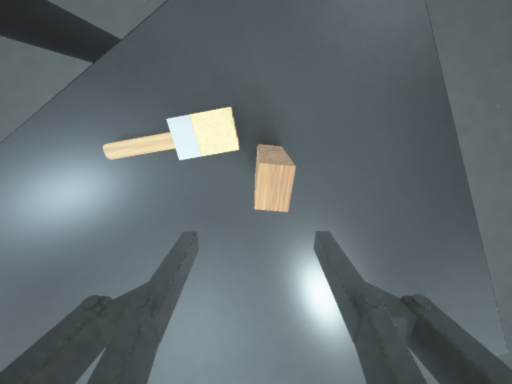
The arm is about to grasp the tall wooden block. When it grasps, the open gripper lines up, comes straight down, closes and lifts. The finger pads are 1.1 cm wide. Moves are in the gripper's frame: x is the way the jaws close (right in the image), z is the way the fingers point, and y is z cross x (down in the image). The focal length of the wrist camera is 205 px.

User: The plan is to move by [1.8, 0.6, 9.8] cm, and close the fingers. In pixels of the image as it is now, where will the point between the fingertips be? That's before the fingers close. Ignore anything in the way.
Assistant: [274, 185]

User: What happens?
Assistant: It's held firmly, and lifts cleanly.

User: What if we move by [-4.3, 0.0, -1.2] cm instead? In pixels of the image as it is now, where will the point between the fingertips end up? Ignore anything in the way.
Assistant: [163, 255]

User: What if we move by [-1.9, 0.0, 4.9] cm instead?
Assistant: [230, 201]
